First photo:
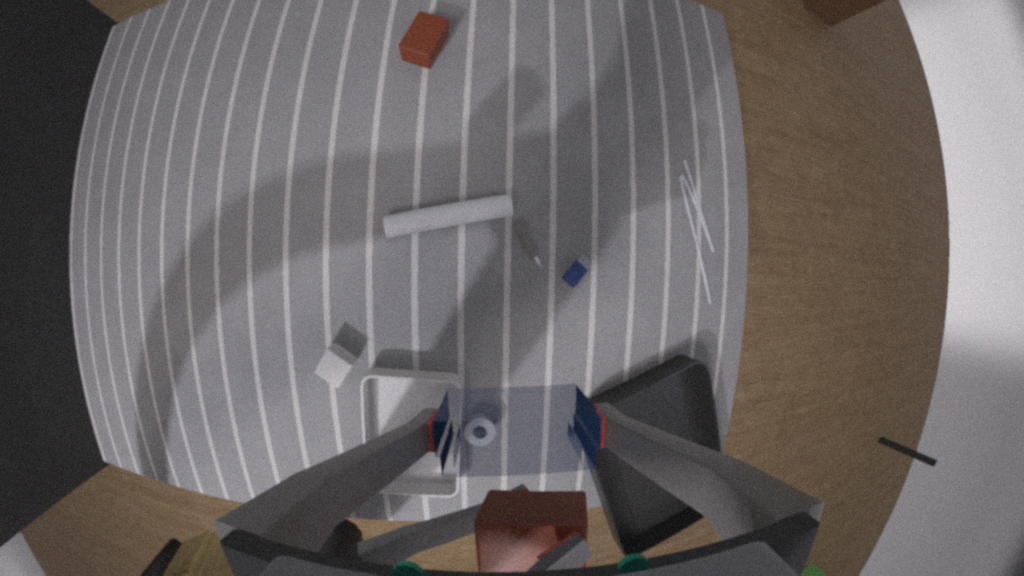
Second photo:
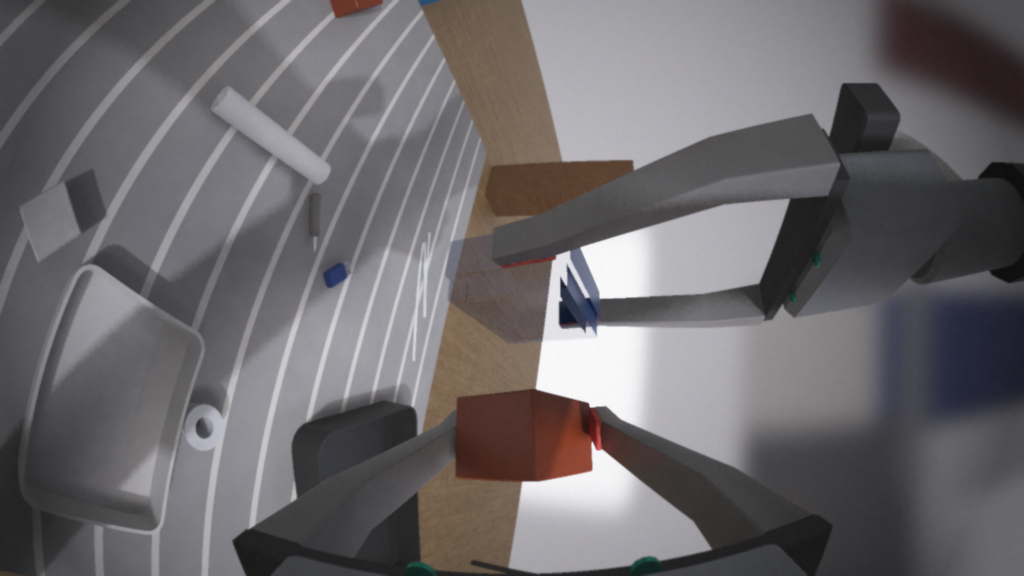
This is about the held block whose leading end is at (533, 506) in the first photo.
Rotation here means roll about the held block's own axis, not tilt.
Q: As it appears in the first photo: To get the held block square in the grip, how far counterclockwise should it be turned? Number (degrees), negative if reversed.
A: 30
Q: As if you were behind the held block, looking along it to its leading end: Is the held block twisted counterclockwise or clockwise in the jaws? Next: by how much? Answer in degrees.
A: 30 degrees counterclockwise
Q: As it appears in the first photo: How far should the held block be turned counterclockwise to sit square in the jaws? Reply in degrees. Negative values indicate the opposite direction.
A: 30
